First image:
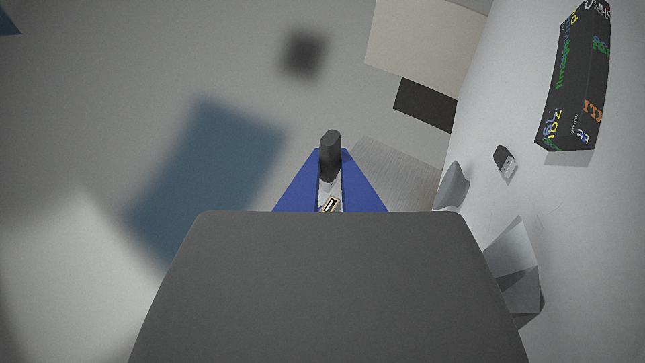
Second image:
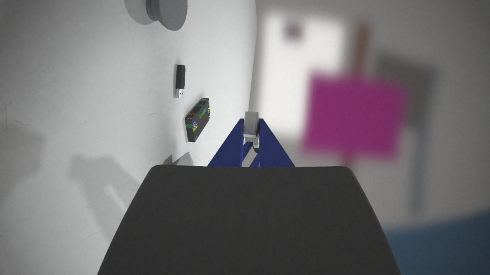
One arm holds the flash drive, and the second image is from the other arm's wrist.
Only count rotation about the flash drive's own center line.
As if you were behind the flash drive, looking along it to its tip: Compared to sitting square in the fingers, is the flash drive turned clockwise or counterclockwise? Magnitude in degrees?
29° clockwise
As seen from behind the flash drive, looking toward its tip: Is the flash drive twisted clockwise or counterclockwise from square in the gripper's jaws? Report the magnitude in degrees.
29° clockwise
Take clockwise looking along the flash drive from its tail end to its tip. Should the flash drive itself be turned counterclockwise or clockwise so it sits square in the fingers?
Counterclockwise
